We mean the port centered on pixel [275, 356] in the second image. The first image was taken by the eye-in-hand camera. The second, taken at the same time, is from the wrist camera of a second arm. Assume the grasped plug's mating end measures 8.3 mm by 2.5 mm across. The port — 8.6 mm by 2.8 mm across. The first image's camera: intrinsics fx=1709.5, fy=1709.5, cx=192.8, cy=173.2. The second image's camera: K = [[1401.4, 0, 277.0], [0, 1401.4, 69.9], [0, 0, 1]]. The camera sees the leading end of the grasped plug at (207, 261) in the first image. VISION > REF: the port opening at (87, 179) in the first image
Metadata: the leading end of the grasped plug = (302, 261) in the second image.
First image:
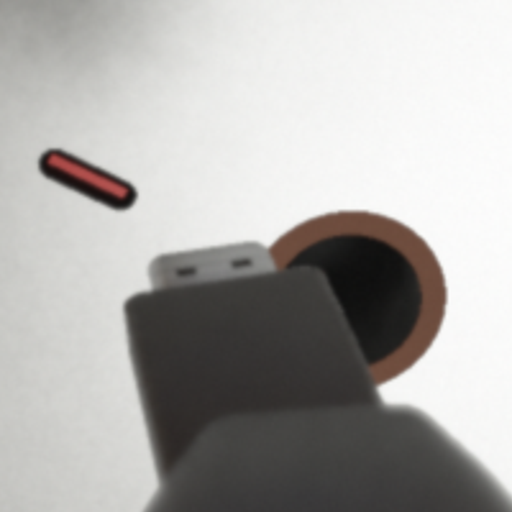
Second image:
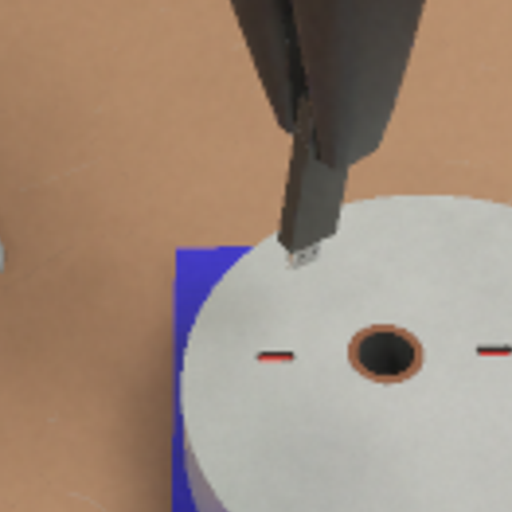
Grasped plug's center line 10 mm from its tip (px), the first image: (233, 334)
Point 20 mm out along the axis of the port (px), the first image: (86, 288)
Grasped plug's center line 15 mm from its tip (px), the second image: (311, 209)
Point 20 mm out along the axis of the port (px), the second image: (276, 293)
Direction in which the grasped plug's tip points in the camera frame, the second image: [-0.11, 0.79, 0.60]
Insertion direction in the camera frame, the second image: [-0.01, 0.78, 0.62]
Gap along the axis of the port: 22.5 mm
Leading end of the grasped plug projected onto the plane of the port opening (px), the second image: (300, 333)
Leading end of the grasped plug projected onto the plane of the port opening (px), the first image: (190, 143)
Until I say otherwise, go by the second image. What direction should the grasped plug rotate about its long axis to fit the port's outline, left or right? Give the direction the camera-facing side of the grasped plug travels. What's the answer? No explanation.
Left
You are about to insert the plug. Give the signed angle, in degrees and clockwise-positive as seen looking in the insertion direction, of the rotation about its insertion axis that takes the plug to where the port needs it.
+34°
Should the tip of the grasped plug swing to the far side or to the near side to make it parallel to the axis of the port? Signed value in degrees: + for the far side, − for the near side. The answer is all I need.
+1
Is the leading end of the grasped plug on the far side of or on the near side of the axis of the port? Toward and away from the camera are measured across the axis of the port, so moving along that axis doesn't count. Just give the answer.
Far side
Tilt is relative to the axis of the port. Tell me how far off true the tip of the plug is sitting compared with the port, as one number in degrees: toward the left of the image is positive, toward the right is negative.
6°
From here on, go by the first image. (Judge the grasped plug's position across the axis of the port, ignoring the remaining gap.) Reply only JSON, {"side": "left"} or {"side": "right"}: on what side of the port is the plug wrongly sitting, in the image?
{"side": "right"}
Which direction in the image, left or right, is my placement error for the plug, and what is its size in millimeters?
Right, 8.3 mm
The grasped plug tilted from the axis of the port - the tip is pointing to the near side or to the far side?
Near side
